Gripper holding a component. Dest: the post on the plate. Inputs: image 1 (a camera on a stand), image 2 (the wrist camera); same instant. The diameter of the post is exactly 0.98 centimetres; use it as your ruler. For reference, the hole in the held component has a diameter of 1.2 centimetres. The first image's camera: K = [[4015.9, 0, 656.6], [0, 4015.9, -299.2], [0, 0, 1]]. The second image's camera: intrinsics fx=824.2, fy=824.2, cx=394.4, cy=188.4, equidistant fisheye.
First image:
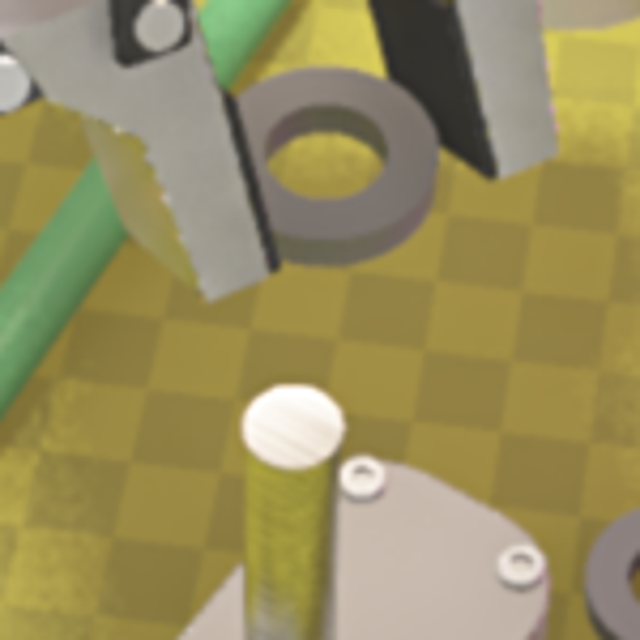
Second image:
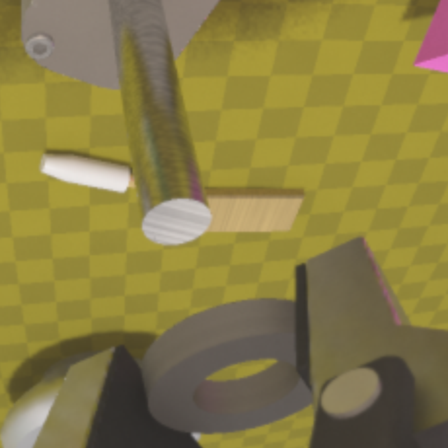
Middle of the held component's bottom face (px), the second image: (237, 353)
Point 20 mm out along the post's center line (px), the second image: (204, 344)
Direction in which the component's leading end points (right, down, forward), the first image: [-0.07, 0.72, 0.69]
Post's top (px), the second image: (176, 222)
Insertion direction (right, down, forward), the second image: [-0.33, -0.74, 0.59]

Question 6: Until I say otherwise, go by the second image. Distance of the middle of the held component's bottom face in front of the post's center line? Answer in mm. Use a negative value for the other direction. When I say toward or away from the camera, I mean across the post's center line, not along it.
9

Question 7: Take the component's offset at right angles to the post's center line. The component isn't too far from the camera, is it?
No, it isn't.
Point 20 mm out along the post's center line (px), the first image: (295, 303)
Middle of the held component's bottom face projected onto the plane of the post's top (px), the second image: (192, 174)
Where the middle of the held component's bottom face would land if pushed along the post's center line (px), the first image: (321, 352)
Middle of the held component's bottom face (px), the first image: (325, 180)
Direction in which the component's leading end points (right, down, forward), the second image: [-0.33, -0.74, 0.59]

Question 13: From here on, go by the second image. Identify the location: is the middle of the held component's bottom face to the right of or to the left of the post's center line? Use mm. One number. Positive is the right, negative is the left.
3

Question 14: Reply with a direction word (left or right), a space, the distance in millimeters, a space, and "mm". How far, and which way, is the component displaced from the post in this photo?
right 3 mm
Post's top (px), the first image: (293, 427)
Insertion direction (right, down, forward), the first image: [-0.07, 0.72, 0.69]

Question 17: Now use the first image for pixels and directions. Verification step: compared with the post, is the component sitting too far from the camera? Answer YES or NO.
YES

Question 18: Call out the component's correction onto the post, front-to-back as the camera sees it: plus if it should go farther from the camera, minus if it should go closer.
-9 mm
